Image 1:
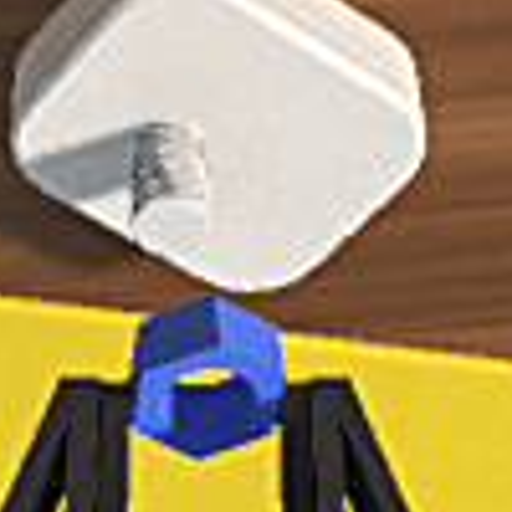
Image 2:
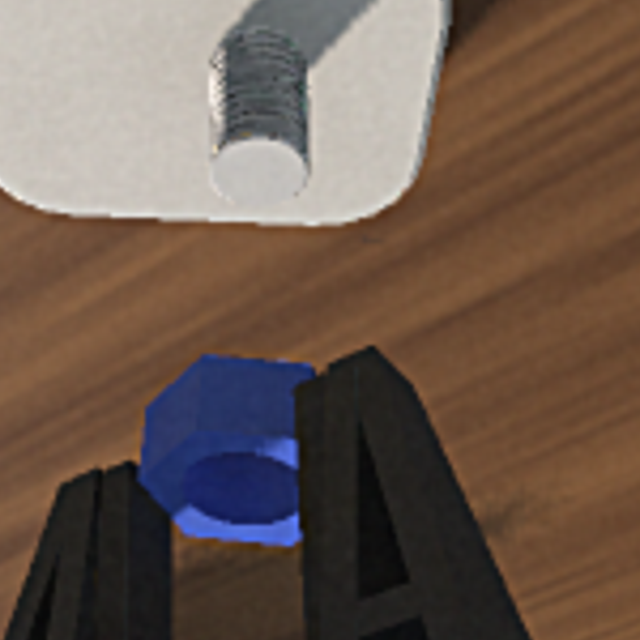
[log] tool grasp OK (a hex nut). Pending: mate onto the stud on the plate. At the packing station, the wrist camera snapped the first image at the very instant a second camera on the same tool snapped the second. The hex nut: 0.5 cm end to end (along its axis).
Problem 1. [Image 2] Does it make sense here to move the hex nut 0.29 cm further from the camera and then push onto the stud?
No. That move goes the wrong way. Swing the hex nut's rear end 3° to the right, pivoting on its leading end. Move the hex nut 0.29 cm nearer to the camera. Then push it straight on.
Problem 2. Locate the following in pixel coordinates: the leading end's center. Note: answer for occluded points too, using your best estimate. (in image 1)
(202, 350)
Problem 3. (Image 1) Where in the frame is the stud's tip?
(170, 228)
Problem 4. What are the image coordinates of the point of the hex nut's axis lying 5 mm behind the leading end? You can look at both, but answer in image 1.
(208, 403)
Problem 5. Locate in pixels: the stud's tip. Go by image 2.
(258, 173)
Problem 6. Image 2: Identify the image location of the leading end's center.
(250, 411)
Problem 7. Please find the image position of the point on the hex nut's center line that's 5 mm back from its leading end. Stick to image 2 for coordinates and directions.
(244, 488)
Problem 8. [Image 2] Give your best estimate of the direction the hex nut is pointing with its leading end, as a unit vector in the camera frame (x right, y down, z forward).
[0.13, -0.77, 0.62]
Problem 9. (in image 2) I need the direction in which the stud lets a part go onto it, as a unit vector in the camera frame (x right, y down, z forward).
[0.07, -0.75, 0.65]
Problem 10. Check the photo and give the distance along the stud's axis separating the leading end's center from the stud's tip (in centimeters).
1.51
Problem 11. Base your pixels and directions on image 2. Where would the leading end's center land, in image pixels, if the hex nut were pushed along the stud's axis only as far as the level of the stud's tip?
(250, 209)
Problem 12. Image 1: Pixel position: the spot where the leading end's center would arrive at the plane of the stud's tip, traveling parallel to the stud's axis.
(197, 205)
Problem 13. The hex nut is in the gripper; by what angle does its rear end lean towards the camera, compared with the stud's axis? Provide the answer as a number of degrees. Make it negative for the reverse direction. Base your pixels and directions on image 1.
0
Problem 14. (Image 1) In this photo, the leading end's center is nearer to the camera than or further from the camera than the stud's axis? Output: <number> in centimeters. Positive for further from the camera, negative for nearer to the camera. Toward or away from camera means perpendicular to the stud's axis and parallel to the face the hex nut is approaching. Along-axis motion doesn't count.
-0.21
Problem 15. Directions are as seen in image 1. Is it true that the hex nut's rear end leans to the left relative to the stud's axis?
No
